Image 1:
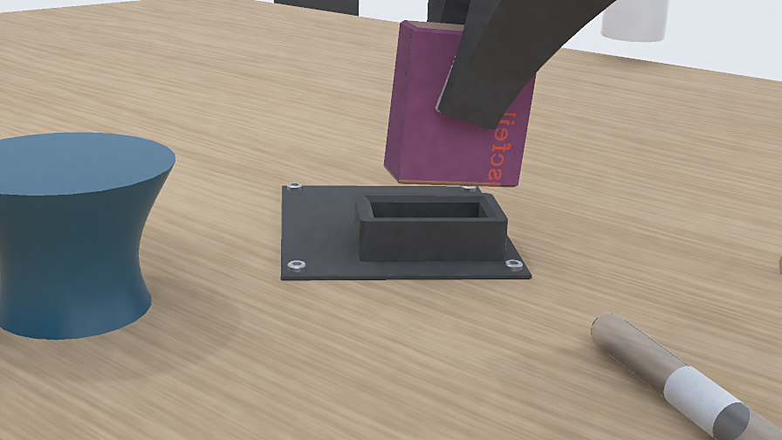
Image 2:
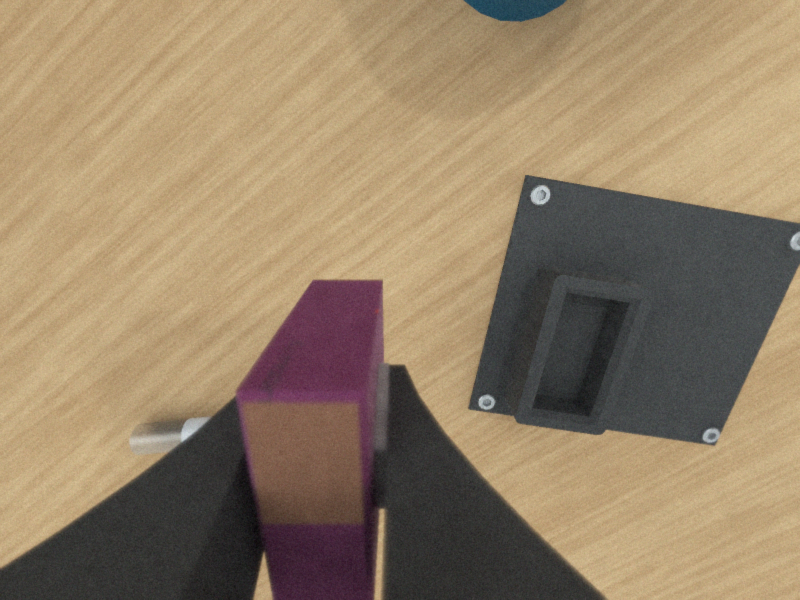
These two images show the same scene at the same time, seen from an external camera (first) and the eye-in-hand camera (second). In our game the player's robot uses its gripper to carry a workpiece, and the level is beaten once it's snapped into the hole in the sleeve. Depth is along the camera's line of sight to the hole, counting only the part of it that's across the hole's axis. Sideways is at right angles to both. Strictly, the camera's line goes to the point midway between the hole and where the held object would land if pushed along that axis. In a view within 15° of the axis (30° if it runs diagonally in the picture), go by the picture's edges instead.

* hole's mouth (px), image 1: [429, 206]
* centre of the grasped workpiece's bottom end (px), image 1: [450, 178]
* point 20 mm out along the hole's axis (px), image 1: [432, 153]
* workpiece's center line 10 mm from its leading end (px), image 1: [454, 144]
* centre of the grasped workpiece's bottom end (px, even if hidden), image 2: [352, 352]
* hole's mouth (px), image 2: [581, 360]
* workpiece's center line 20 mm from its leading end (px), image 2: [339, 405]
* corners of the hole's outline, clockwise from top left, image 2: [569, 294], [633, 304], [592, 420], [533, 411]
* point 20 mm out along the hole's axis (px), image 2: [614, 391]
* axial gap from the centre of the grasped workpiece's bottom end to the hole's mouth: 33.2 mm
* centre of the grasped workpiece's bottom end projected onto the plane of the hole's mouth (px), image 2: [364, 308]
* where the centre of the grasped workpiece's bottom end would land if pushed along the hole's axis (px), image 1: [443, 285]
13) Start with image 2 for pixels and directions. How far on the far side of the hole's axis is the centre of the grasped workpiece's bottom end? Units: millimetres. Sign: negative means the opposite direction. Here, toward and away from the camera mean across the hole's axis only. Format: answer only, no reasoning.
-48.3
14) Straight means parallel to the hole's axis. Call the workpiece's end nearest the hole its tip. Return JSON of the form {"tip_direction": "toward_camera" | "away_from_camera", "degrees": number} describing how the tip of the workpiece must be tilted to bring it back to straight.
{"tip_direction": "away_from_camera", "degrees": 4}
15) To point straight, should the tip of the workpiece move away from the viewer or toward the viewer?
away
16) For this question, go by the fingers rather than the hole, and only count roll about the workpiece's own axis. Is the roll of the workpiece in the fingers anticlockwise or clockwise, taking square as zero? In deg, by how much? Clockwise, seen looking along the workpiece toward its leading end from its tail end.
0°
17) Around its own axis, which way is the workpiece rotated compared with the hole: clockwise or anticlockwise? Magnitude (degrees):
anticlockwise, 9°
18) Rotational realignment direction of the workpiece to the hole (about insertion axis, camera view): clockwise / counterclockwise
clockwise
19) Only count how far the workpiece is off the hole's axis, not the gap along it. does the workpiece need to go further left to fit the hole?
no
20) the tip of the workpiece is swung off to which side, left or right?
right
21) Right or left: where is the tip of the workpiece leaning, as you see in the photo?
right
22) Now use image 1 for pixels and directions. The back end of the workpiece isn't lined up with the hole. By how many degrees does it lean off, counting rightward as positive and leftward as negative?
+4°
